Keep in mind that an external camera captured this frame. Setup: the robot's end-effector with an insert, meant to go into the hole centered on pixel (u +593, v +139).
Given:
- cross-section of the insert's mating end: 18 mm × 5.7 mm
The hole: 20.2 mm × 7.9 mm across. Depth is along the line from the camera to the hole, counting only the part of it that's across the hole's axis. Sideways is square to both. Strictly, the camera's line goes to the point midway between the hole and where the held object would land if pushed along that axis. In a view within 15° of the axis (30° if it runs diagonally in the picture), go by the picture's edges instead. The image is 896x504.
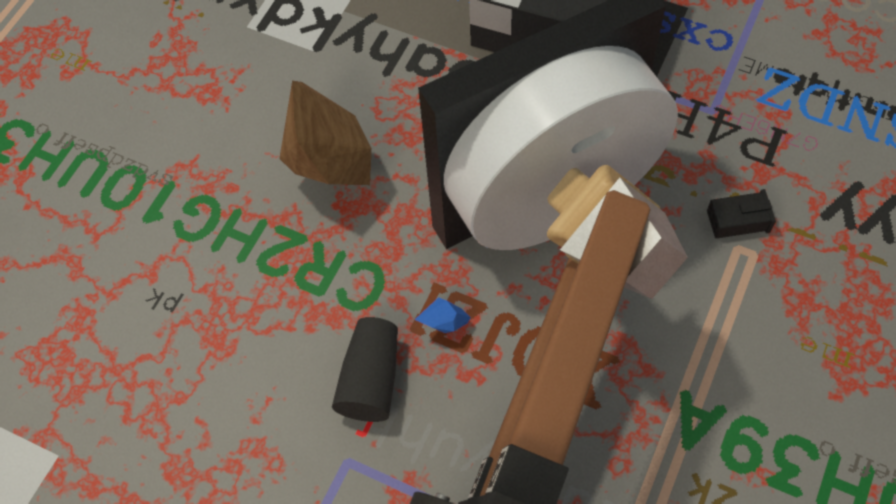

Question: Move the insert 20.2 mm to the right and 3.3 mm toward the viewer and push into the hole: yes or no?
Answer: No. Swing the insert's rear end 10.4 degrees to the left and 18.9 degrees away from the viewer, pivoting on its tip. Roll it 31.5 degrees clockwise, as seen from its rear end. Then make that move, and guide it straight in.
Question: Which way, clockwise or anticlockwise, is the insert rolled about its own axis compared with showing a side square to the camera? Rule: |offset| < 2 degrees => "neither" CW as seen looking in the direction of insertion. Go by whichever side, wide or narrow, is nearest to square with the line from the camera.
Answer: anticlockwise
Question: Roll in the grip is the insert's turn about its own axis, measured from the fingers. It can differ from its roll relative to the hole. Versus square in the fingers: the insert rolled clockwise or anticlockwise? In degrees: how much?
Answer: anticlockwise, 29.7 degrees
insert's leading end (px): [562, 185]
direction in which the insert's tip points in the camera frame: [-0.47, -0.53, 0.70]
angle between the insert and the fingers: 61.1 degrees
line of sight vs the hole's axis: 64.6 degrees
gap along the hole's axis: 6.9 mm
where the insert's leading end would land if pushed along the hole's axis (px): [553, 172]
